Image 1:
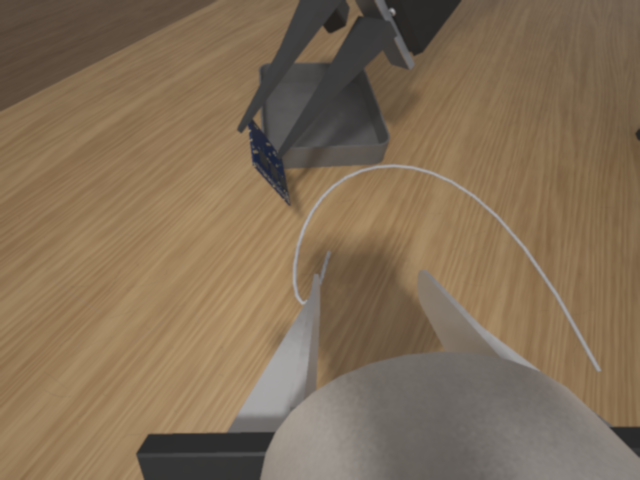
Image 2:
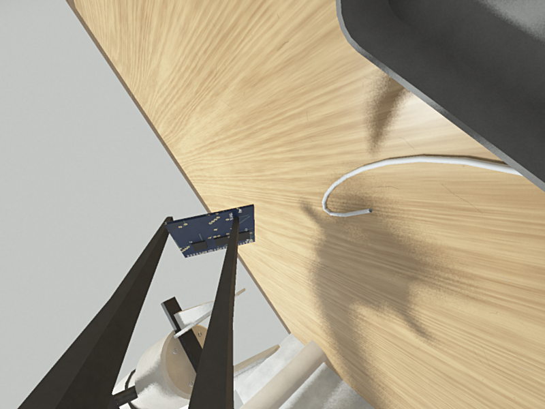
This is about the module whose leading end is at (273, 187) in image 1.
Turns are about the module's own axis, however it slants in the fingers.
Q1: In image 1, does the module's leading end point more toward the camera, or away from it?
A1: Toward

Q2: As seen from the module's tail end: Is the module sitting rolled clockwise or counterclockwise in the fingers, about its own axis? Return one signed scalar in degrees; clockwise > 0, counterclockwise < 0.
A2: -15.1
